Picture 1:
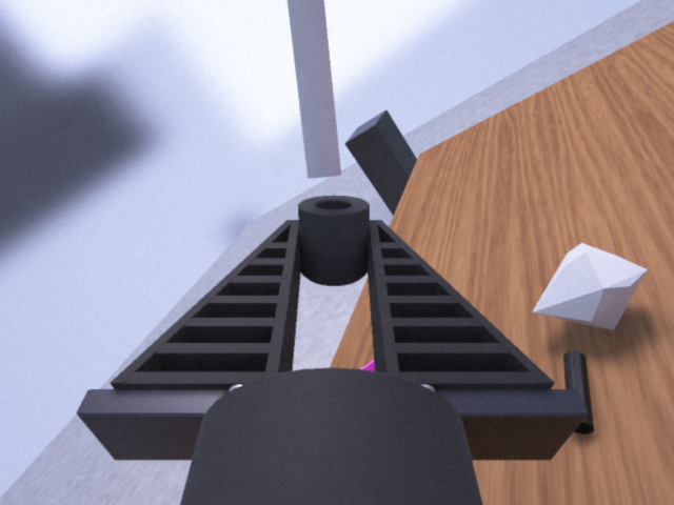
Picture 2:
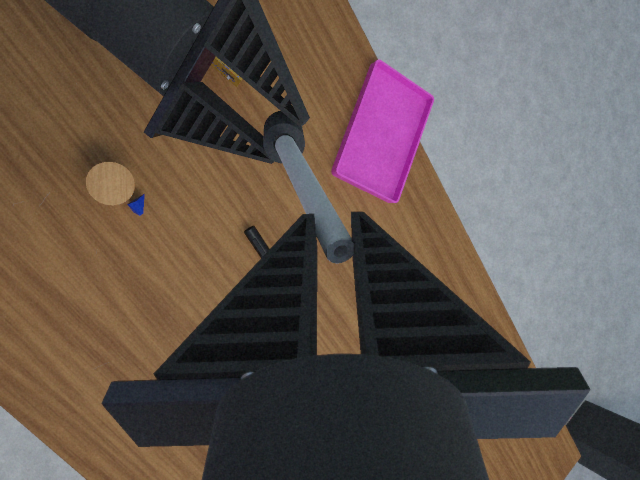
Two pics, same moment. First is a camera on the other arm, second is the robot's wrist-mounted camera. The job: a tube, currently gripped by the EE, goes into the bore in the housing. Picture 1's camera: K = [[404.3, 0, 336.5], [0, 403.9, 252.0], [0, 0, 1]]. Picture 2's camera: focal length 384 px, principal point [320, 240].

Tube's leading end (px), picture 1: [324, 176]
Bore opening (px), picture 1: [333, 203]
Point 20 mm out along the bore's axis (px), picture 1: [333, 139]
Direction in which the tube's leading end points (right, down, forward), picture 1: [0.10, 0.97, 0.24]
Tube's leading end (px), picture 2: [285, 145]
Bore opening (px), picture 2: [284, 144]
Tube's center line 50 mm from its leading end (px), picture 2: [308, 189]
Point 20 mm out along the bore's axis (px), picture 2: [284, 159]
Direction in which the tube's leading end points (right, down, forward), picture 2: [-0.27, -0.57, 0.78]
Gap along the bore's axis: 9 mm
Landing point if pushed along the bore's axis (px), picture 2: [284, 138]
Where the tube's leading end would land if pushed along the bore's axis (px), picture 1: [325, 205]
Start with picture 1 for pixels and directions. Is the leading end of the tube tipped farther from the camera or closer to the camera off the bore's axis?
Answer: Closer
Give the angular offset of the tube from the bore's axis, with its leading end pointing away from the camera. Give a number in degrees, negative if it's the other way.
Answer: -8
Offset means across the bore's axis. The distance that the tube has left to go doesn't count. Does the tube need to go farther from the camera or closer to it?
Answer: Farther from the camera, by 2 mm.
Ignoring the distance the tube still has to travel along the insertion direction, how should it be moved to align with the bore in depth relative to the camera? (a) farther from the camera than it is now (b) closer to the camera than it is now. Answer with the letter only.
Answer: a
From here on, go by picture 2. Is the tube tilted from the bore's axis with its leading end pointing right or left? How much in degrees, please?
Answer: Left, 10°
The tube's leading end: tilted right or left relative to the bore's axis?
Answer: Left
